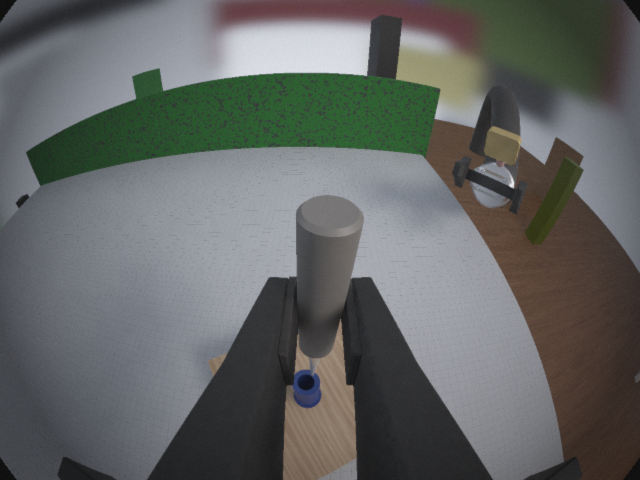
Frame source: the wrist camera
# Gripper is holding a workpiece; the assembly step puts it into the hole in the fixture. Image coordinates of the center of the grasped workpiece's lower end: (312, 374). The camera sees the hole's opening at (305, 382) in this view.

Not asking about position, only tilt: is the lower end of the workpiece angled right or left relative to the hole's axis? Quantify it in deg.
Left, 2°
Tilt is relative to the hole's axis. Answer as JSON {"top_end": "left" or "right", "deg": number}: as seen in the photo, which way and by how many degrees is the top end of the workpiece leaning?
{"top_end": "right", "deg": 2}
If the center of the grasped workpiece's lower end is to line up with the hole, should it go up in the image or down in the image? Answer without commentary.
Down
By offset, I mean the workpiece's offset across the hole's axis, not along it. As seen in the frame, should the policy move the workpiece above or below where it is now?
Below
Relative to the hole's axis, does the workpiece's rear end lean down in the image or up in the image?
Up
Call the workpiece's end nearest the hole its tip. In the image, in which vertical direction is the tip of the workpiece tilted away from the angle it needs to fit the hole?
Down
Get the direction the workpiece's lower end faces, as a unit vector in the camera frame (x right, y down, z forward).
[-0.06, 0.75, 0.66]
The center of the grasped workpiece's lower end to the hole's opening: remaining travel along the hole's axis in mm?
Can't tell exactly when looking along the axis: probably 0 to 14 mm. A look from the side would help.
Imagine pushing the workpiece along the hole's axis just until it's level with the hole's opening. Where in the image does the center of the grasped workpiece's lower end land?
(312, 378)
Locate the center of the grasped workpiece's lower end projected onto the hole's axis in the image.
(305, 378)
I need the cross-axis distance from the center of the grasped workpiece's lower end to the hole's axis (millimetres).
4.2 mm
